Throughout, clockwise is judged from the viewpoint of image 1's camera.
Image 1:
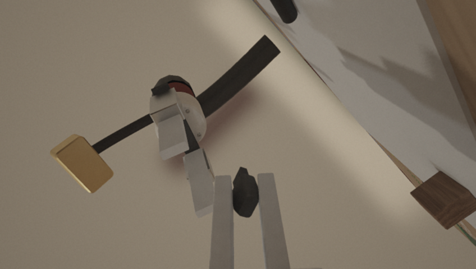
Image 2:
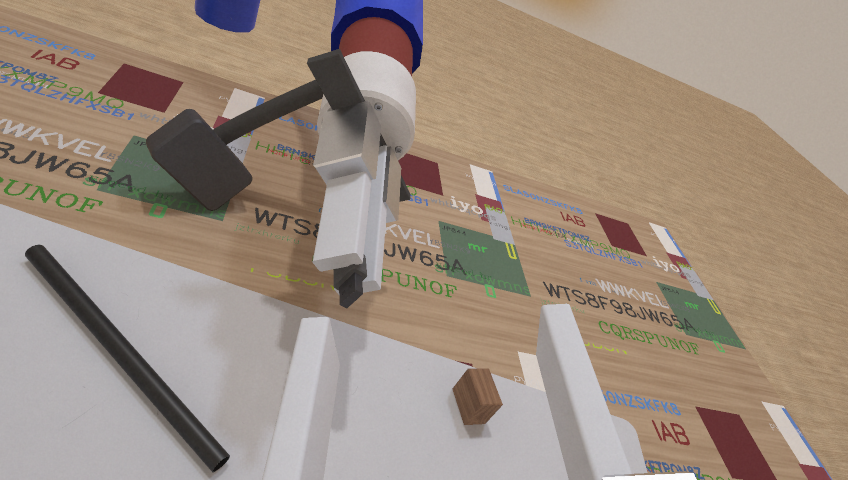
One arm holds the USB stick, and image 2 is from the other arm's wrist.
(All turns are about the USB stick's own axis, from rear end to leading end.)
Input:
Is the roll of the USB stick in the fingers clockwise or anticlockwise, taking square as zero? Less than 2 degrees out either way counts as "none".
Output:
Clockwise

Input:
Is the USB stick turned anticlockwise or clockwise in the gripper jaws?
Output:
Clockwise
